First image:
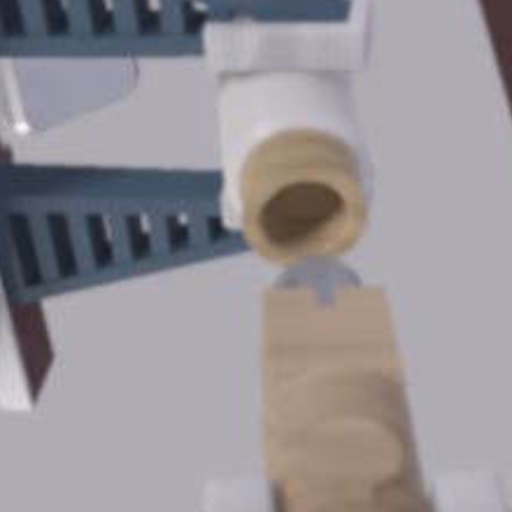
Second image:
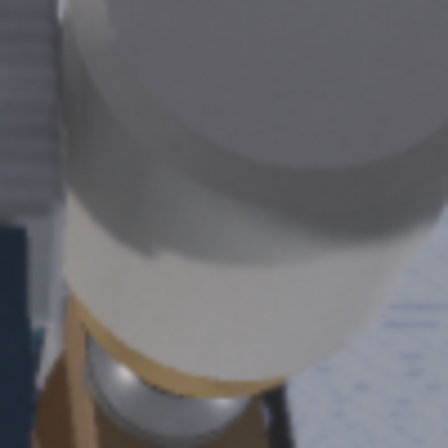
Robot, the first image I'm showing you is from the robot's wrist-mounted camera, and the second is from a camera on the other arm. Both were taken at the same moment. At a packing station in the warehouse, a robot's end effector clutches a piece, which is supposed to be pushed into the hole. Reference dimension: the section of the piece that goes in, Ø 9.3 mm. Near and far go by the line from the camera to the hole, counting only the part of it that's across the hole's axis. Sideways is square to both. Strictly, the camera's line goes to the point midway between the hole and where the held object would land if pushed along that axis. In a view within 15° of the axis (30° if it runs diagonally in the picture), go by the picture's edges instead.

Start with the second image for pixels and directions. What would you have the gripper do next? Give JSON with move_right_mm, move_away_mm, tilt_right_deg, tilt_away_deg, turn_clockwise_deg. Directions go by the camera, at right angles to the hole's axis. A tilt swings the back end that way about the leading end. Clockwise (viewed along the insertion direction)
{"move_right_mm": -0.1, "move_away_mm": 0.0, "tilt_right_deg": 0, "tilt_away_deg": 0, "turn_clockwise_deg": 0}
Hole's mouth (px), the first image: [305, 219]
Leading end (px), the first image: [315, 283]
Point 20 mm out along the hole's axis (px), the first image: [324, 341]
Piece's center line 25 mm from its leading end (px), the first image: [341, 465]
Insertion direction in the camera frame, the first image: [-0.05, -0.70, 0.71]
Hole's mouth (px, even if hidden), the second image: [206, 253]
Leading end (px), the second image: [183, 325]
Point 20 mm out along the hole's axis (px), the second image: [165, 373]
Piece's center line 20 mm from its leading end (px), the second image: [148, 429]
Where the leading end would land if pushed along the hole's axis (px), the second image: [207, 254]
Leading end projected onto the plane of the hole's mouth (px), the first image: [304, 218]
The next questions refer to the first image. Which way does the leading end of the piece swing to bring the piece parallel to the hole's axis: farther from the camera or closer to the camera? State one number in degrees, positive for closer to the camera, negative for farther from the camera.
0
